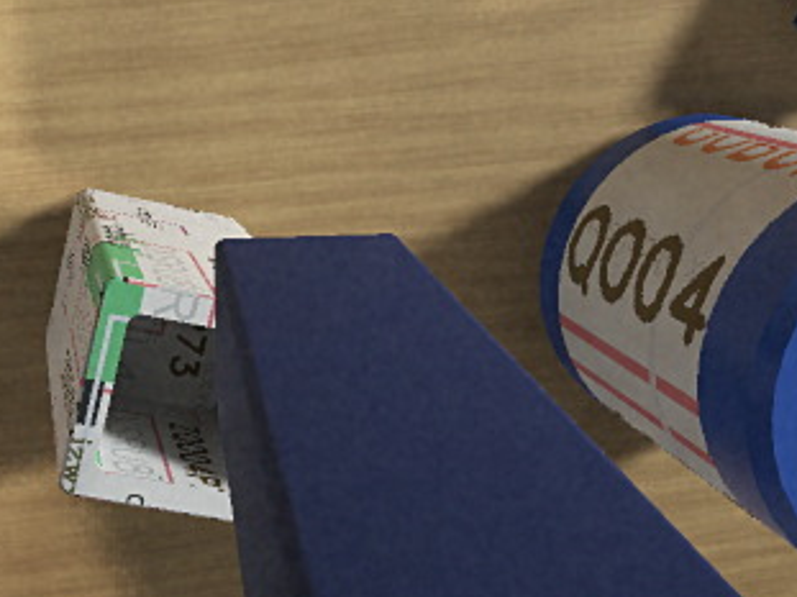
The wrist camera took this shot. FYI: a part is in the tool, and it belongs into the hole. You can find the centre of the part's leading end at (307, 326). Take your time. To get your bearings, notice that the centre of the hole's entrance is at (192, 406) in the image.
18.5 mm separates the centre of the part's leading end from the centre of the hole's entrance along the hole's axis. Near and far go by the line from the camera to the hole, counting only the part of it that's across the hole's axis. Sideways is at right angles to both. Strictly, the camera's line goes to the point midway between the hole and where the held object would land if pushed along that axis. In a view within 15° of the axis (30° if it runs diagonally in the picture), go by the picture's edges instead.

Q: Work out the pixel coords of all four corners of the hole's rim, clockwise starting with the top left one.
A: (129, 311), (292, 342), (253, 497), (93, 470)
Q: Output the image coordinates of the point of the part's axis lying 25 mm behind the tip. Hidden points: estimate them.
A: (345, 411)
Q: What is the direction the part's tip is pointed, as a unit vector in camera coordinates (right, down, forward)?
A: [-0.02, -0.18, 0.98]
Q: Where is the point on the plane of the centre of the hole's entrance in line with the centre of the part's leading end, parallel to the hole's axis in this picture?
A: (270, 280)
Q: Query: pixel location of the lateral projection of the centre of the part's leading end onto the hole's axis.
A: (219, 470)
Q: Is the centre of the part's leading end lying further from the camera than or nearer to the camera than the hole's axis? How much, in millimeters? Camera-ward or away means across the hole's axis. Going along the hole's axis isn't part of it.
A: 8.0 mm nearer
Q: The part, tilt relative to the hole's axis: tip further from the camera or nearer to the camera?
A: further
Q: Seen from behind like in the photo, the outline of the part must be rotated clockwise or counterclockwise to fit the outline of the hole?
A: clockwise
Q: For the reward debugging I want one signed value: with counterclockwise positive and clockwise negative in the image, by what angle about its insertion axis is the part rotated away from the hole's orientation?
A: 14°
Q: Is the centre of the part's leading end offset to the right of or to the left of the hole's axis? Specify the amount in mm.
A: 14.0 mm right
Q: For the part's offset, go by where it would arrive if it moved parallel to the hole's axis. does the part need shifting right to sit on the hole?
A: no
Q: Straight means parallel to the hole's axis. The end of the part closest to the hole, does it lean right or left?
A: It leans right.
